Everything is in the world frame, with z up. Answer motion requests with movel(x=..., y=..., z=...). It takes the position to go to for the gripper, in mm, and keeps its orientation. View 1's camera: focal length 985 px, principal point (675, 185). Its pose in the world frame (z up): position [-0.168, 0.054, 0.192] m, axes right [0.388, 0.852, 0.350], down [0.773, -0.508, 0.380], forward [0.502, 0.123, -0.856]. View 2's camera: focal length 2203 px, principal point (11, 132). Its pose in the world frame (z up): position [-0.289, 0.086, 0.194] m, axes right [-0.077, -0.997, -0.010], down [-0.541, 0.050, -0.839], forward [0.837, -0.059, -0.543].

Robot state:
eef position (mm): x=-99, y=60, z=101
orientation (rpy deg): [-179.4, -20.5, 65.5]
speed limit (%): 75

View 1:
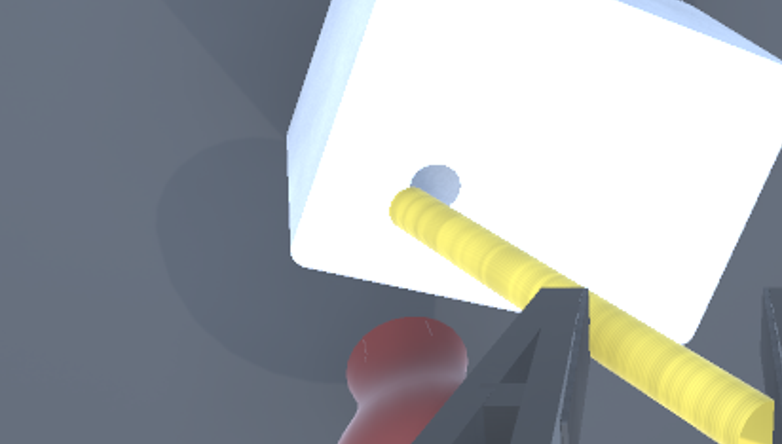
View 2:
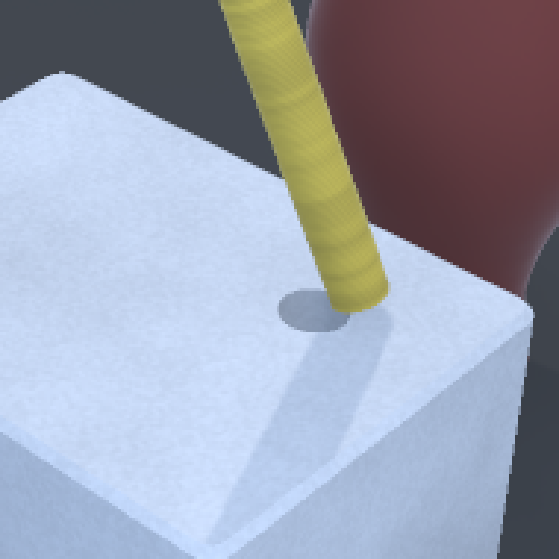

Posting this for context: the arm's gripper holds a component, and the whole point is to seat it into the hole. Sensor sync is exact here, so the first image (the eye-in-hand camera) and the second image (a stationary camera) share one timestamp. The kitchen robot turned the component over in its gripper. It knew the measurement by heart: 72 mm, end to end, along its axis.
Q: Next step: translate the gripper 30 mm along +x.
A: movel(x=-69, y=60, z=101)
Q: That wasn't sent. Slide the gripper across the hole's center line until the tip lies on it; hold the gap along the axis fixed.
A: movel(x=-99, y=65, z=101)
